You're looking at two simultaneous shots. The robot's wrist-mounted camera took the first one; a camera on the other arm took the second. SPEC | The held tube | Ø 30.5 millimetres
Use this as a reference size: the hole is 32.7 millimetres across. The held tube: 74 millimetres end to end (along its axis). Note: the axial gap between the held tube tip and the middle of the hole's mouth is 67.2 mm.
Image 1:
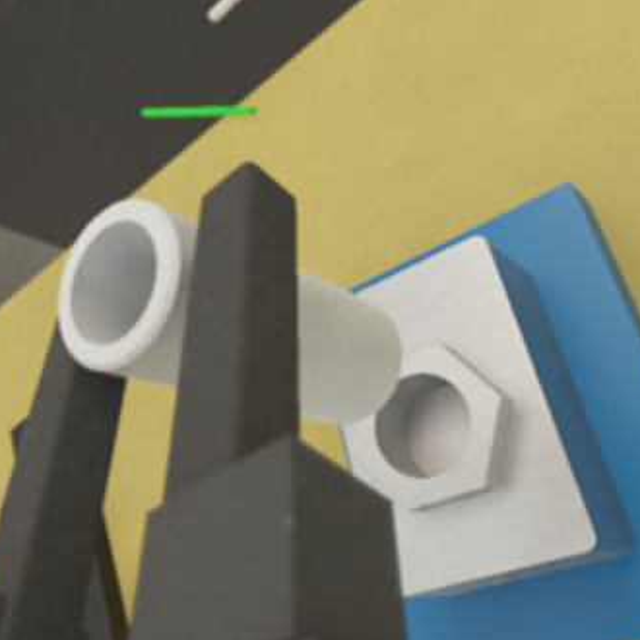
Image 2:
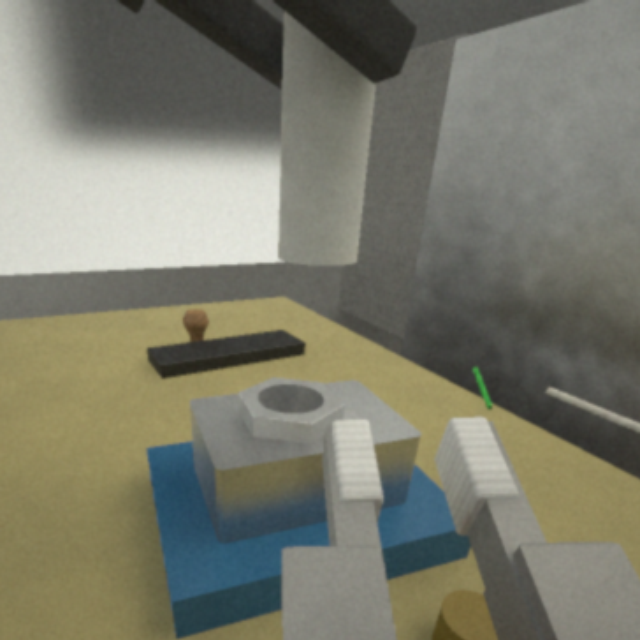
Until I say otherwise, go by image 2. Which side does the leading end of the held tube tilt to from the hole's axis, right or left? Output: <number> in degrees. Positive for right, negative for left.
0

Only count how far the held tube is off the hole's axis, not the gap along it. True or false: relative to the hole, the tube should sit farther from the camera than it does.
True

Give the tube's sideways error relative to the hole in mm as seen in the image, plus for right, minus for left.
+7.7 mm
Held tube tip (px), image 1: (344, 360)
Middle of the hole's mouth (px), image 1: (420, 424)
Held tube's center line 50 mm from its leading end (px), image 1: (205, 313)
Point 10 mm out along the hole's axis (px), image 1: (405, 420)
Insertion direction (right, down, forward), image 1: [0.65, 0.25, 0.72]
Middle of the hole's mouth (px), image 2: (290, 398)
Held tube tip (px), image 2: (317, 258)
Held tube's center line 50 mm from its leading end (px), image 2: (327, 101)
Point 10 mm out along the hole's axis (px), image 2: (291, 379)
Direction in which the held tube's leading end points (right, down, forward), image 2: [-0.03, 0.88, 0.48]
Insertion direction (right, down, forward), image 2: [-0.04, 0.87, 0.49]
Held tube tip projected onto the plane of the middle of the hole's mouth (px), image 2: (306, 411)
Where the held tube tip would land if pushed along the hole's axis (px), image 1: (464, 402)
